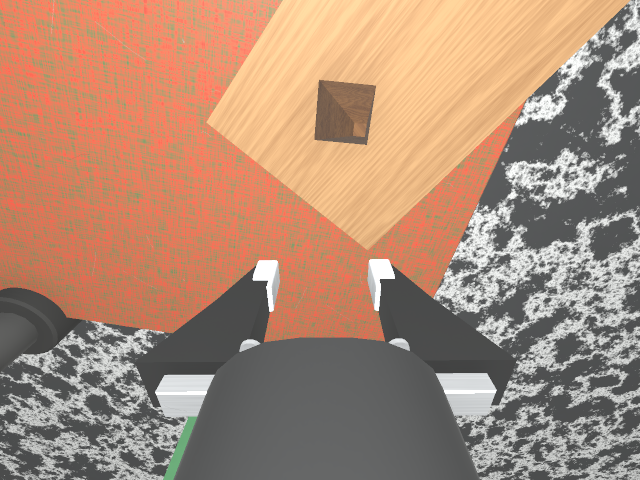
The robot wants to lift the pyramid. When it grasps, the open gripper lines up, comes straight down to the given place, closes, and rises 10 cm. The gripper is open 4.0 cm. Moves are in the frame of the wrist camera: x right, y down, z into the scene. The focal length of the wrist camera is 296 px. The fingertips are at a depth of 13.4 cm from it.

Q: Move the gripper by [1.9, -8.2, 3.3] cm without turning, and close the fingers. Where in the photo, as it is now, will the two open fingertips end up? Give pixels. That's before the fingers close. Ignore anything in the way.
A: [321, 119] and [392, 118]

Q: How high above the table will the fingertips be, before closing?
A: 10.7 cm

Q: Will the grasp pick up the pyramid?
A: Yes.

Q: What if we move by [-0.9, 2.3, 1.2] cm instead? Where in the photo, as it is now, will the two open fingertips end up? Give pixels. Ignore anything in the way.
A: [264, 316] and [346, 316]

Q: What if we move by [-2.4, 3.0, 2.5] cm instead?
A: [241, 321] and [315, 320]

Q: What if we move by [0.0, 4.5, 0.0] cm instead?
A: [279, 372] and [368, 371]

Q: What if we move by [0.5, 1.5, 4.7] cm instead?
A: [298, 287] and [364, 286]
